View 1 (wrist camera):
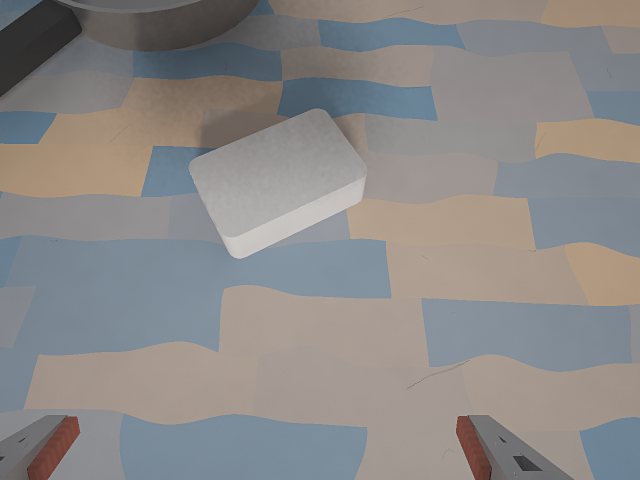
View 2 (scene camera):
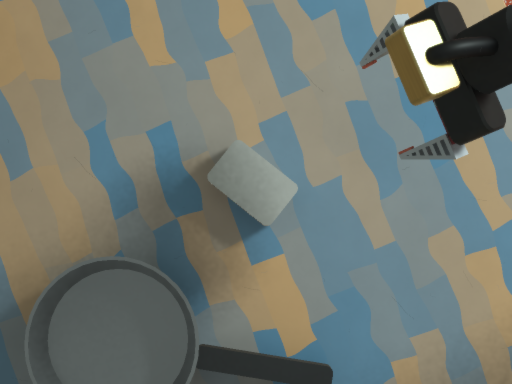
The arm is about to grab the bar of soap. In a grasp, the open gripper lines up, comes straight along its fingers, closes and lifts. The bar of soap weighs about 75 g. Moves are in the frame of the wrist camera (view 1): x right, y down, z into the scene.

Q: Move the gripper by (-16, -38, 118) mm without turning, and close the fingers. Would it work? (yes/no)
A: no

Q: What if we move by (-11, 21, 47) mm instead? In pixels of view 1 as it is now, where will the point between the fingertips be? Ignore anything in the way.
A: (251, 428)

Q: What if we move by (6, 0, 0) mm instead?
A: (298, 423)

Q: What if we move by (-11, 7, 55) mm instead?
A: (253, 375)
